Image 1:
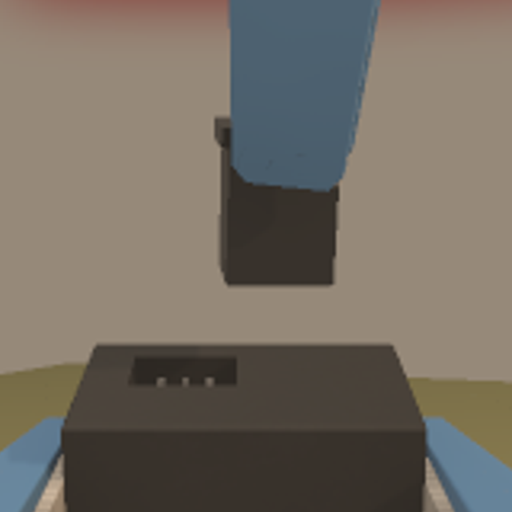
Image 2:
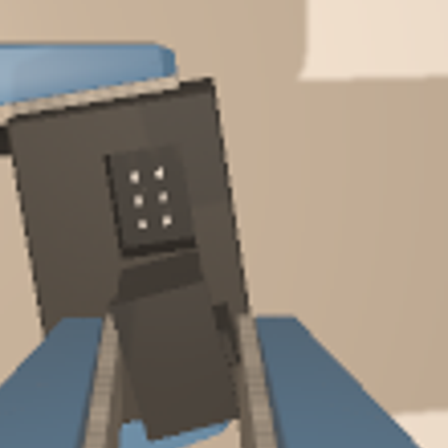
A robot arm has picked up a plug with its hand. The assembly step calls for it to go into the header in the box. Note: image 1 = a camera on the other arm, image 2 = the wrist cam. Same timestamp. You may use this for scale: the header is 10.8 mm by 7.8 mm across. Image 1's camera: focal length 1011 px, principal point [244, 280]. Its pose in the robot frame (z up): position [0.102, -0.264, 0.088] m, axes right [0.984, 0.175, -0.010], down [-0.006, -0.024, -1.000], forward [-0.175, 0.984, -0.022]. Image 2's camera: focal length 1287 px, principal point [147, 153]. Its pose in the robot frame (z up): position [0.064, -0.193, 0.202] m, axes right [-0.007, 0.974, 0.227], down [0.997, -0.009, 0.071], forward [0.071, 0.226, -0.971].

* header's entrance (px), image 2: [150, 201]
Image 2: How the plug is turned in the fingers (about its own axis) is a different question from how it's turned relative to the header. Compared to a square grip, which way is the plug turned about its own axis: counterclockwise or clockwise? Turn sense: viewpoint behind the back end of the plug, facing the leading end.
counterclockwise
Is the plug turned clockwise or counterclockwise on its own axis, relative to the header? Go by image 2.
counterclockwise
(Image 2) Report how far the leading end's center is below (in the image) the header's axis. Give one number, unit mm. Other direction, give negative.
9
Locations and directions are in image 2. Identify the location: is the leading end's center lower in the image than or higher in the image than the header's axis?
lower
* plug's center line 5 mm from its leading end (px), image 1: [276, 228]
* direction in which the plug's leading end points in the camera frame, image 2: [0.01, -0.15, 0.99]
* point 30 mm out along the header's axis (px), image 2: [136, 265]
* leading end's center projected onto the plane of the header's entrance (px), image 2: [176, 287]
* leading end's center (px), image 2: [174, 311]
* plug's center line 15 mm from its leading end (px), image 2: [175, 361]
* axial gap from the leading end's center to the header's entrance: 10 mm
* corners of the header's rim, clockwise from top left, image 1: [135, 357], [237, 357], [237, 385], [127, 385]
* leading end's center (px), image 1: [274, 277]
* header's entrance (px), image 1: [184, 370]
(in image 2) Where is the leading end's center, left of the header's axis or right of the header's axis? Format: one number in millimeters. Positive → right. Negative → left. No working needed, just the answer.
3
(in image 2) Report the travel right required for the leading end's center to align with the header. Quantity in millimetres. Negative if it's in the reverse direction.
-3
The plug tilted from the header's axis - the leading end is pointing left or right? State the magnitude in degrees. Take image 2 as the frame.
left, 1°
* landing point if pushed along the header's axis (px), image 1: [273, 366]
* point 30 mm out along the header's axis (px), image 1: [178, 70]
